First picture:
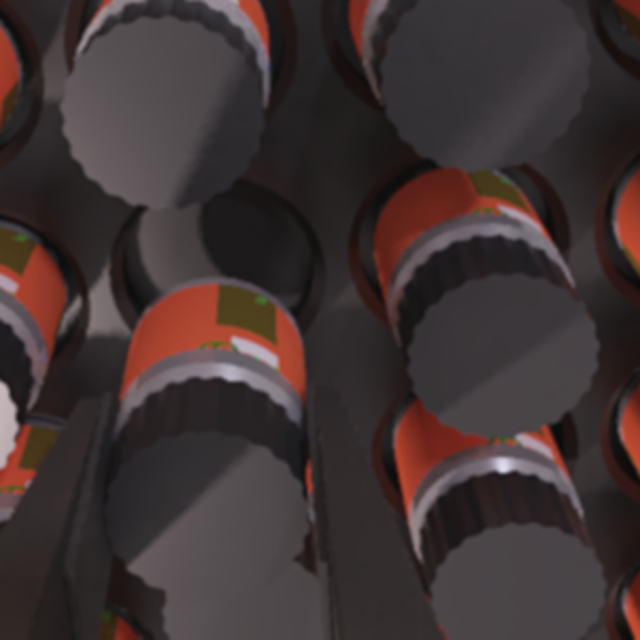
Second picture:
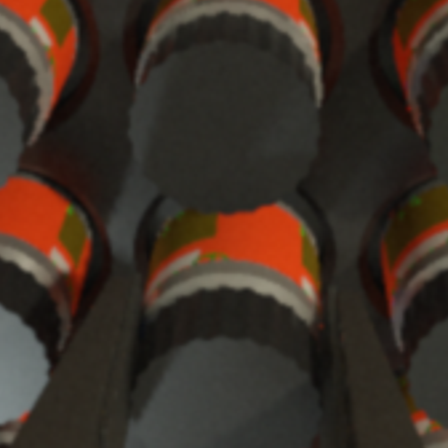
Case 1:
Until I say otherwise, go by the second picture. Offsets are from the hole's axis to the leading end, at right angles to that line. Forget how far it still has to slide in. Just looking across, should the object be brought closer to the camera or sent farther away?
farther away
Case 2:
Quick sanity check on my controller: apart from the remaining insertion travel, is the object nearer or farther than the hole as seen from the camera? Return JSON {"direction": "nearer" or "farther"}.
{"direction": "nearer"}
